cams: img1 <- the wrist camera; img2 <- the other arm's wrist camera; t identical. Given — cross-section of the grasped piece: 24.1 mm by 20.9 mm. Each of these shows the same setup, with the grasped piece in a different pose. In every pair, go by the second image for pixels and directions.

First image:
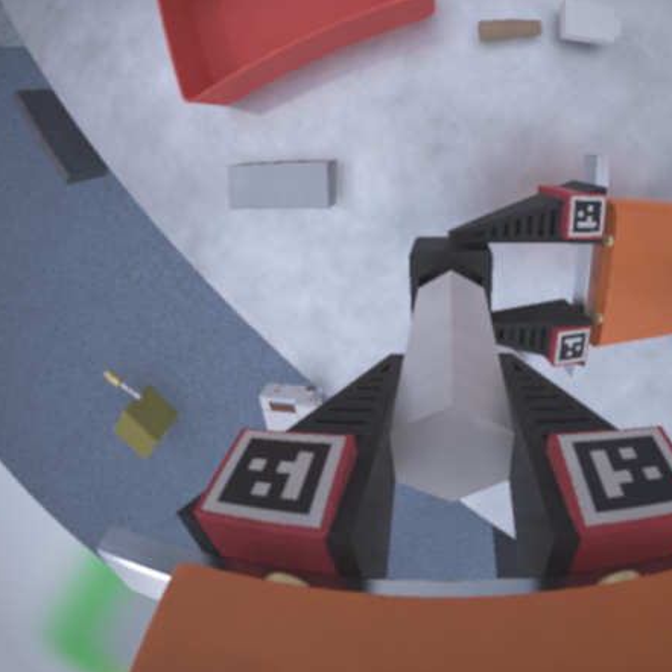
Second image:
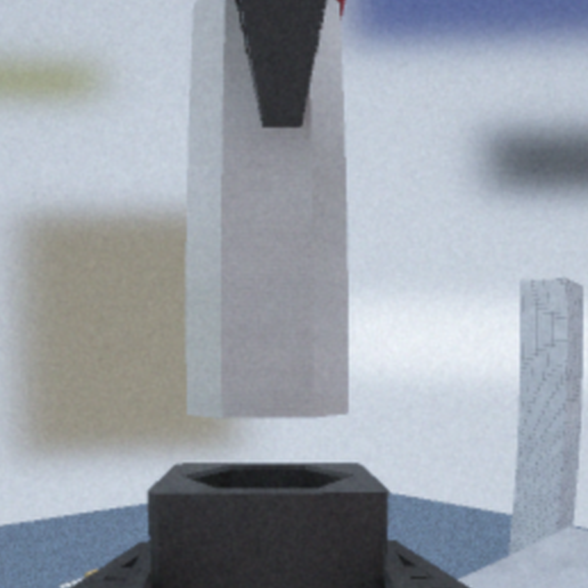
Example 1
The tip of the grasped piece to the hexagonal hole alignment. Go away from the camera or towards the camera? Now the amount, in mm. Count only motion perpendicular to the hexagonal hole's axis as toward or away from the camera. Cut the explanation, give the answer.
0.0 mm
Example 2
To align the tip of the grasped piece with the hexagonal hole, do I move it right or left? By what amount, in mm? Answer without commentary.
0.0 mm

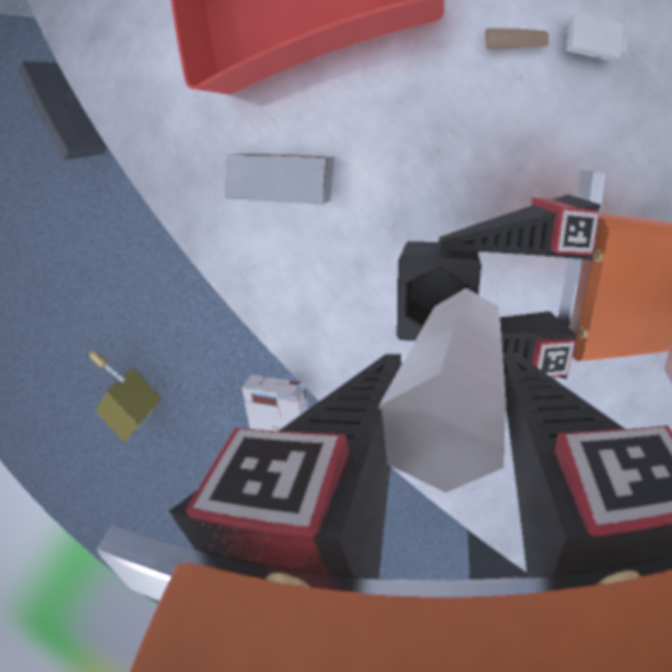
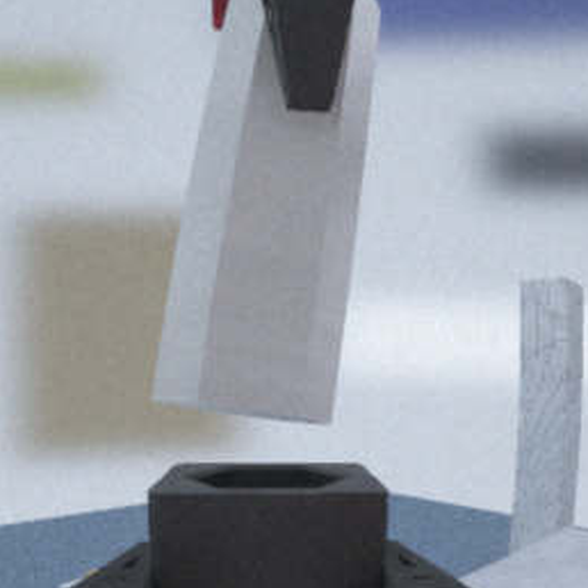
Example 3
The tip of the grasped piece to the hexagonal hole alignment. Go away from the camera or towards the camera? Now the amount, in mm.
10.2 mm away
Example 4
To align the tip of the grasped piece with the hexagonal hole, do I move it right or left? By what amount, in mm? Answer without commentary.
3.5 mm right
